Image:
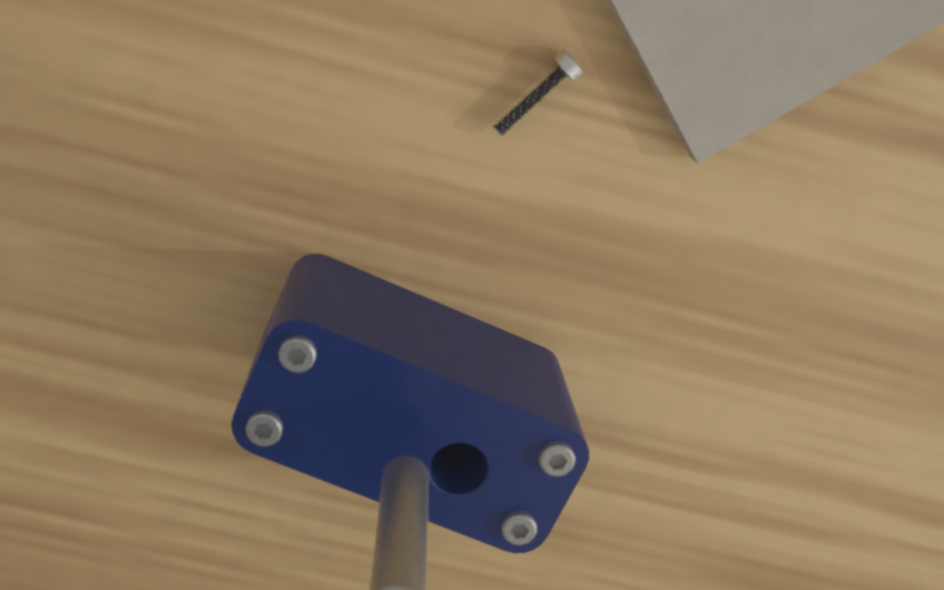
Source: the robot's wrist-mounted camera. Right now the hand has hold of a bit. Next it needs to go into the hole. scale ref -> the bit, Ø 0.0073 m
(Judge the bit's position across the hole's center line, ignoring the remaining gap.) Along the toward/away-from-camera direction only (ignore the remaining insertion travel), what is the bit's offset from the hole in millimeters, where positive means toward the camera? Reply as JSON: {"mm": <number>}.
{"mm": 4.8}
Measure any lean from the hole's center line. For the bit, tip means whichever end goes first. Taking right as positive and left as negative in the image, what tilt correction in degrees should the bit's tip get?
-2°
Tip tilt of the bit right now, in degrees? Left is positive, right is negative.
-2°
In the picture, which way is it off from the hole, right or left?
left
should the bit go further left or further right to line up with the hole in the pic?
further right
